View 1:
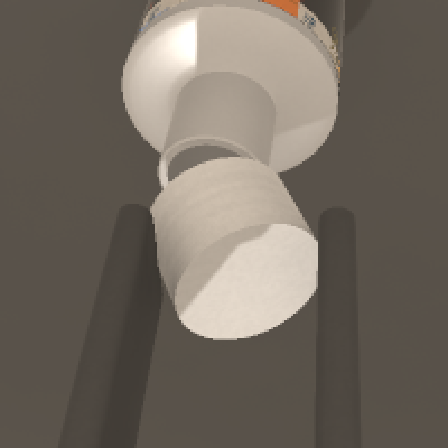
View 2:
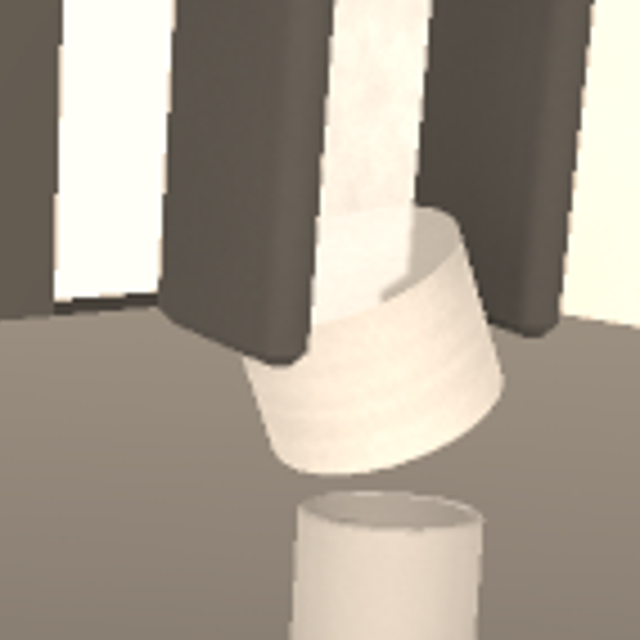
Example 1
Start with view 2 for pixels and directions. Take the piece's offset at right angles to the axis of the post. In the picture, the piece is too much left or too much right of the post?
Too much left
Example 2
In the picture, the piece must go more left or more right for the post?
More right
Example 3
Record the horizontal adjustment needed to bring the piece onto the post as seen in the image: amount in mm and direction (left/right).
0.8 mm right
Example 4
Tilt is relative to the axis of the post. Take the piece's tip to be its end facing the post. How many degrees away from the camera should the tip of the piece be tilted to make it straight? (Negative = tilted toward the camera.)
-18.0°
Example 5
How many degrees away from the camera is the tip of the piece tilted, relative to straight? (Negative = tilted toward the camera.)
18.0°
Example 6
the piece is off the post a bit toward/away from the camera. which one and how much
toward, 2.4 mm
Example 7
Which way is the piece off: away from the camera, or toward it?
toward
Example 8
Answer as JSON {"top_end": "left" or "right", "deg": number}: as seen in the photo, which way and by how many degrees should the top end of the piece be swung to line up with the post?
{"top_end": "right", "deg": 19.2}
